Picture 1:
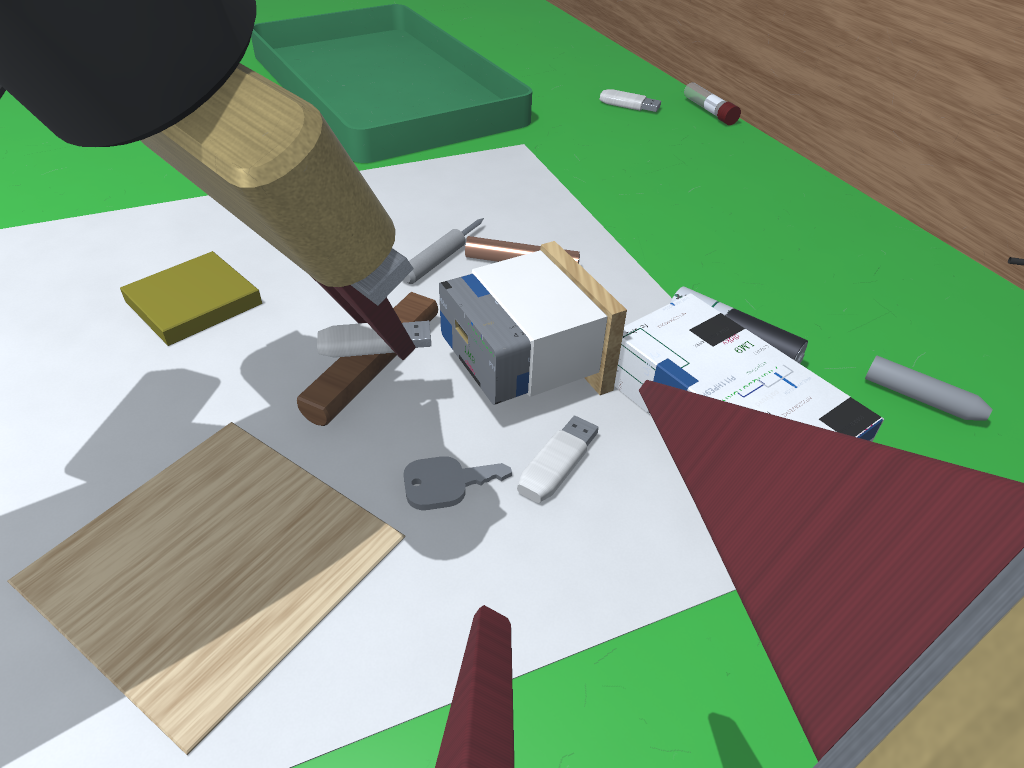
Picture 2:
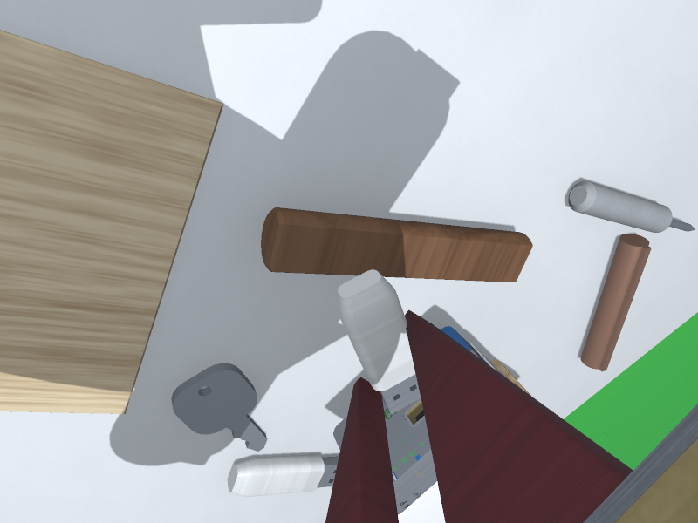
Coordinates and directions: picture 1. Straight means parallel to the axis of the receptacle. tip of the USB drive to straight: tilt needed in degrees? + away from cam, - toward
+17°

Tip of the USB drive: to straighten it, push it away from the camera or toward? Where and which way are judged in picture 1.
Away

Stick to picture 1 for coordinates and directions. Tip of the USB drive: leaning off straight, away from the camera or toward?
Toward

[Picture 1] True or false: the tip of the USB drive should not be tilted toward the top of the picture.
False

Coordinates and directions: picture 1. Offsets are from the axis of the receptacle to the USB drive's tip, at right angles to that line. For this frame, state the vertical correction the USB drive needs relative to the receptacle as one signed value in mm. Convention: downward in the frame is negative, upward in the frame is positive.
-3.1 mm

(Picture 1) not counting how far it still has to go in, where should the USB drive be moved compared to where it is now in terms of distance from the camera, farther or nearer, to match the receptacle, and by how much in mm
farther, 3.0 mm
